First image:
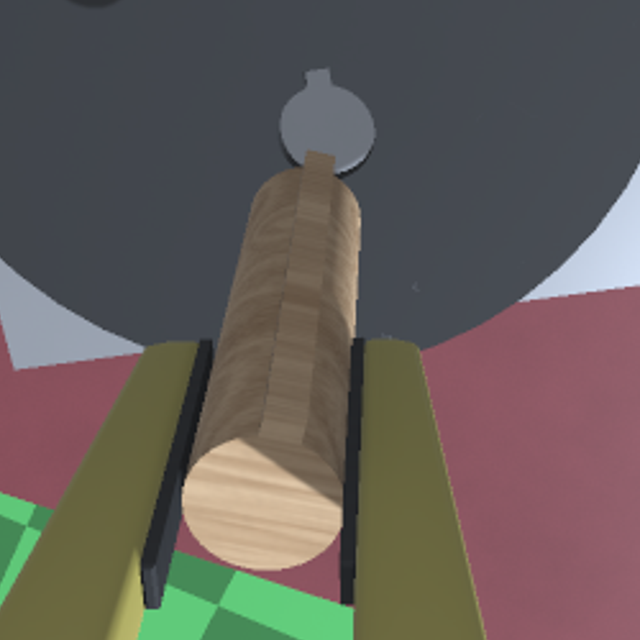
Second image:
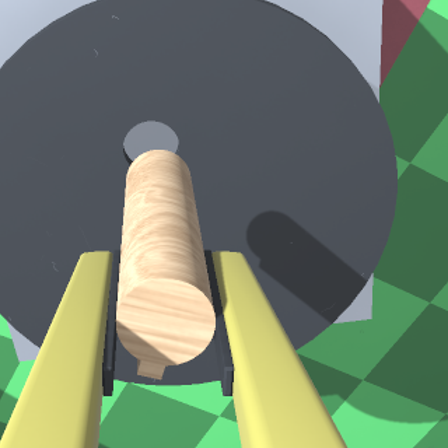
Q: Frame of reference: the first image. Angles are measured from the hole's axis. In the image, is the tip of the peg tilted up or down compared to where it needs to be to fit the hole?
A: up
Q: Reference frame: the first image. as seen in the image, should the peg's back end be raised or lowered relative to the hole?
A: it should be raised.
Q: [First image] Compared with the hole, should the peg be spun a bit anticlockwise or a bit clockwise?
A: anticlockwise
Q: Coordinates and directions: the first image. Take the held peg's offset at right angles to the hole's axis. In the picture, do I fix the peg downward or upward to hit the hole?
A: Fix it upward in the picture.
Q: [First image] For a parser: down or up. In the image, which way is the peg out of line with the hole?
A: down
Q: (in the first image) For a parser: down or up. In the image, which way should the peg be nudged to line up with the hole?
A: up
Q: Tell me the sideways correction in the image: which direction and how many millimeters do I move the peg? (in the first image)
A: Right, 0.9 mm
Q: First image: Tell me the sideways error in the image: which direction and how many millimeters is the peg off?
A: Left, 0.9 mm
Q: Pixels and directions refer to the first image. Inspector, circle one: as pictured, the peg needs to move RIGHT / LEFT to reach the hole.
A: Right
